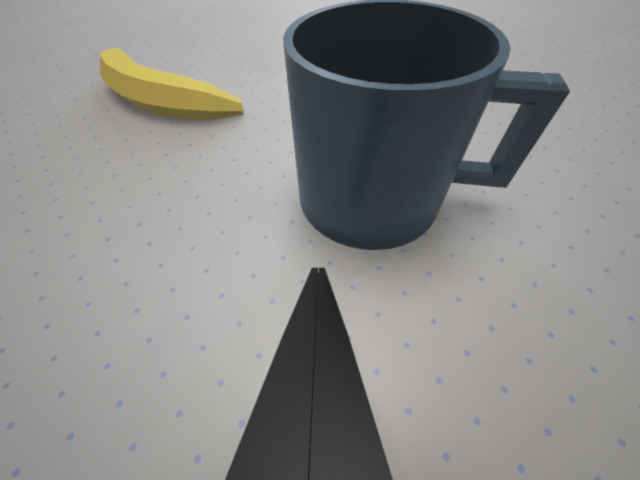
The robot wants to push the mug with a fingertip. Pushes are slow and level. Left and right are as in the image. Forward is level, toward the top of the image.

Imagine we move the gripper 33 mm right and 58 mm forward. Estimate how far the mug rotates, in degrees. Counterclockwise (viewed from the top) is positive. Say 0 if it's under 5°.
0
